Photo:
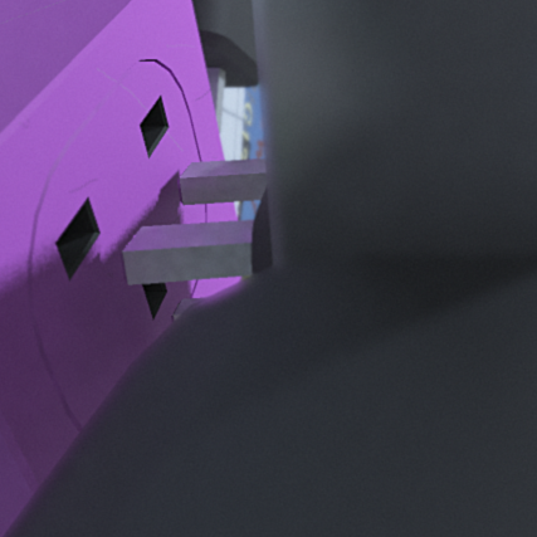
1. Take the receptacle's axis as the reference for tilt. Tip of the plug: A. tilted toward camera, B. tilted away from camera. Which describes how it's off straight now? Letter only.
A

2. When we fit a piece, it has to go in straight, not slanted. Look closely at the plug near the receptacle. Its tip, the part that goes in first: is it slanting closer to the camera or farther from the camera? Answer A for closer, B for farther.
A

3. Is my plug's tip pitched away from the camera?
No.

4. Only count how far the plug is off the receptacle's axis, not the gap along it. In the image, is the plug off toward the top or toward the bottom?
Bottom

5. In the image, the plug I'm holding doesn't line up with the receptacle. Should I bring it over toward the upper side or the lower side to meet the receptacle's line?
upper

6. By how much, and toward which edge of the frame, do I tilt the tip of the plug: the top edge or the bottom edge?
4° toward the top edge

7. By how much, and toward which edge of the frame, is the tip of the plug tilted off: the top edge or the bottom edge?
4° toward the bottom edge

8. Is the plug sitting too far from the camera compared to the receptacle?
Yes

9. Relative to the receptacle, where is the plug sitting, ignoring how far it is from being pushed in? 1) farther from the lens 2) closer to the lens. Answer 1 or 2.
1
